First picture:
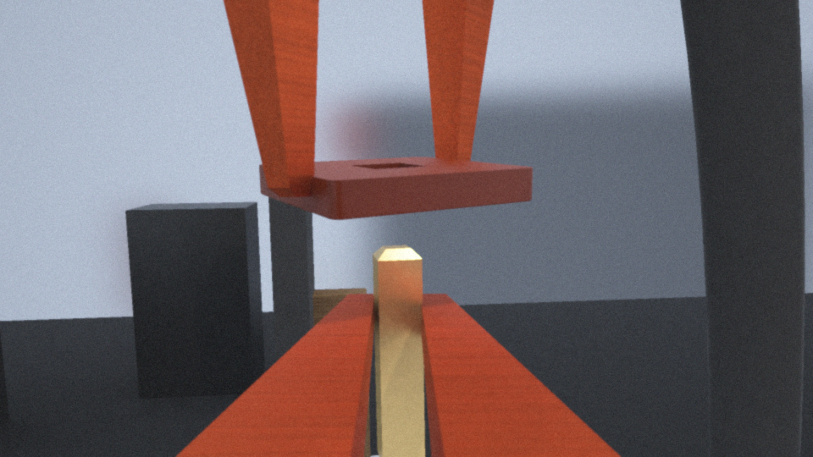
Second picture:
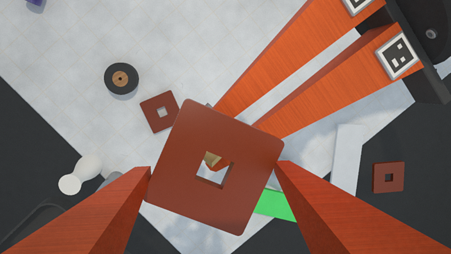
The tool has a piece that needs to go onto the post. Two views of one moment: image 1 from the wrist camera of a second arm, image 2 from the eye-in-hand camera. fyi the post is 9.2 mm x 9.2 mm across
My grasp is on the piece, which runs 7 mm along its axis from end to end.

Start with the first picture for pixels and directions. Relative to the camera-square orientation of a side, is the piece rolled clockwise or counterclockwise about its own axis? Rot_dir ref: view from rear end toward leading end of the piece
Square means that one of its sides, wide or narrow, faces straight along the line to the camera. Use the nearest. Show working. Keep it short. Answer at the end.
Across its leading end, its midline runs from (289, 205) to (471, 190)
Square to the camera, that would run from (285, 198) to (490, 195)
So it's rolled about 28° counterclockwise
Final answer: counterclockwise
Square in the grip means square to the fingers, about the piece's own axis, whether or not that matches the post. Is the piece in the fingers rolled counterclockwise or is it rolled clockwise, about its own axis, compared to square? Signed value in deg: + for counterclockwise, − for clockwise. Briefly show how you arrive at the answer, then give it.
Across its leading end, its midline runs from (289, 205) to (471, 190)
Square in the fingers, that would run from (318, 210) to (441, 186)
So it's rolled about 26° clockwise
Final answer: -26
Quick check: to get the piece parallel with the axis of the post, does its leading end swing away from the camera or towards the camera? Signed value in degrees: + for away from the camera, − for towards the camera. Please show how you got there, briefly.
If it were straight, the piece would be seen about 87° from end-on
It's seen about 83° from end-on
Its rear end leans 87 - 83 = 4° towards the camera, so its leading end points away from the camera
Final answer: -4
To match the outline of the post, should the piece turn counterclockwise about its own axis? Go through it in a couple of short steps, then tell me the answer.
Across its leading end, its midline runs from (289, 205) to (471, 190)
Matched to the post, that would run from (283, 200) to (486, 193)
So it's rolled about 20° counterclockwise
Final answer: no
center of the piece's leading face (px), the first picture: (388, 197)
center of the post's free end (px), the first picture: (396, 247)
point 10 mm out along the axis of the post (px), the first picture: (395, 200)
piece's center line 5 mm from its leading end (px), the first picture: (388, 173)
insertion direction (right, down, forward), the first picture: [0.02, 0.99, 0.11]
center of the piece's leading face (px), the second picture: (213, 166)
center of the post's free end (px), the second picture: (211, 155)
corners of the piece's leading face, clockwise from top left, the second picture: (185, 96), (281, 138), (238, 230), (143, 194)
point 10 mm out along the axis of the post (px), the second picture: (212, 162)
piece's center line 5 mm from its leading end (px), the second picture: (214, 169)
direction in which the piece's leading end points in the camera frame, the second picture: [-0.12, -0.16, 0.98]
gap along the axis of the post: 10.7 mm
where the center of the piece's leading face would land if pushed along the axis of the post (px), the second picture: (212, 158)
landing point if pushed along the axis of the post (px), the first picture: (389, 246)
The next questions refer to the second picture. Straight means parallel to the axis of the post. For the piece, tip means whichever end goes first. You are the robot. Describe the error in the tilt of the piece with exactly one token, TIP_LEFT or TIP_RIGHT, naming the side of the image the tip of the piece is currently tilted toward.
TIP_LEFT
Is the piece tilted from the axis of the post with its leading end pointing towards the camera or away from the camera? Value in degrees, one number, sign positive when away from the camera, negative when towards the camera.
3
